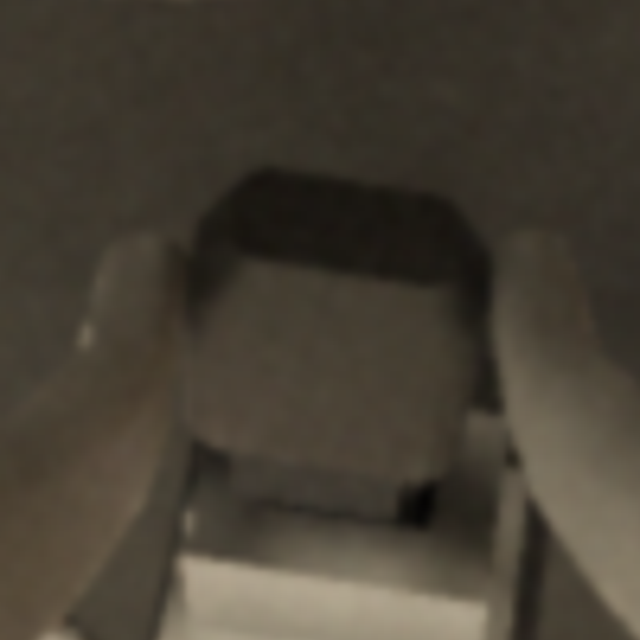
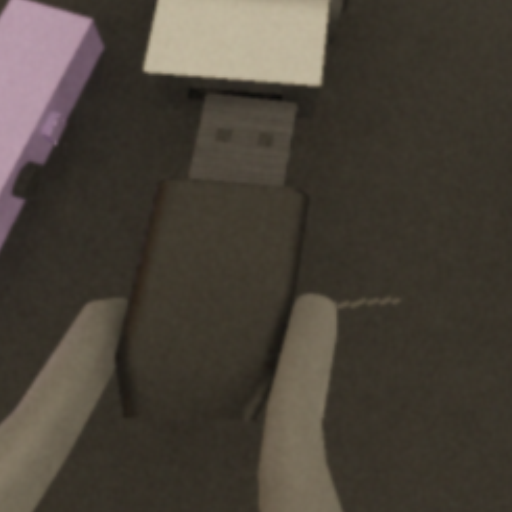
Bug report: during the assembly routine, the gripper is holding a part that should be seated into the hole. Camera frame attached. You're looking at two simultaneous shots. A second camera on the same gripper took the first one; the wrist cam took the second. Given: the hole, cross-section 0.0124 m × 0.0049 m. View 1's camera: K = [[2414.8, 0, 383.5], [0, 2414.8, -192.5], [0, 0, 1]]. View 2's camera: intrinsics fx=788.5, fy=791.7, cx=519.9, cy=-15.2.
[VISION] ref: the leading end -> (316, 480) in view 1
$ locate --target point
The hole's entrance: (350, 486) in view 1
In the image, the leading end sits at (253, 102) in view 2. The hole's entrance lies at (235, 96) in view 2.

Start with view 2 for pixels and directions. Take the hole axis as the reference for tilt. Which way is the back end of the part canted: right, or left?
It's canted left.
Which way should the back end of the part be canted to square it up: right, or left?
It should be canted right.
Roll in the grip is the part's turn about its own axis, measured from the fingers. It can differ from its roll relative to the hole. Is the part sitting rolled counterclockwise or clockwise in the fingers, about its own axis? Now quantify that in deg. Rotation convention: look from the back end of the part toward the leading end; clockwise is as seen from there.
clockwise, 9°
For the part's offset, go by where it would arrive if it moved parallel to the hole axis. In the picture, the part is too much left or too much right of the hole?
Too much right
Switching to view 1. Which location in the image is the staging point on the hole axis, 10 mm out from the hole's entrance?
(352, 426)
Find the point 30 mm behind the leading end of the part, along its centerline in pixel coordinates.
(340, 289)
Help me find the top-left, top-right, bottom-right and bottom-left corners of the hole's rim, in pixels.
(272, 441), (440, 467), (430, 531), (259, 504)
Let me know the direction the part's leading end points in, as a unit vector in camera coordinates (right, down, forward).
[-0.07, 0.62, 0.78]
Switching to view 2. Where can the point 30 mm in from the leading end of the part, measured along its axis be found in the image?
(206, 340)
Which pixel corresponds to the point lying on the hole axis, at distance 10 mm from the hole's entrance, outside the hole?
(224, 169)
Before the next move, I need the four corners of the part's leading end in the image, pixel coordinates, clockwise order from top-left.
(206, 91), (298, 101), (297, 112), (208, 102)
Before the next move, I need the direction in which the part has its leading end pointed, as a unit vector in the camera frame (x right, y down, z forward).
[0.02, -0.87, 0.48]
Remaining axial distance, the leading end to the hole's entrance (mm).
0.7 mm
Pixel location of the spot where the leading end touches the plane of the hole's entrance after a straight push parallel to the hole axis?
(253, 97)
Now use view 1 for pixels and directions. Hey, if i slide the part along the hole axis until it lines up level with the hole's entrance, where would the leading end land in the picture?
(316, 484)
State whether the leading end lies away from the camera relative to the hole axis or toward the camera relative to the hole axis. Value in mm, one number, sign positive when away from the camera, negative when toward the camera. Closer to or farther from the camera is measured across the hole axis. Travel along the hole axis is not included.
+0.1
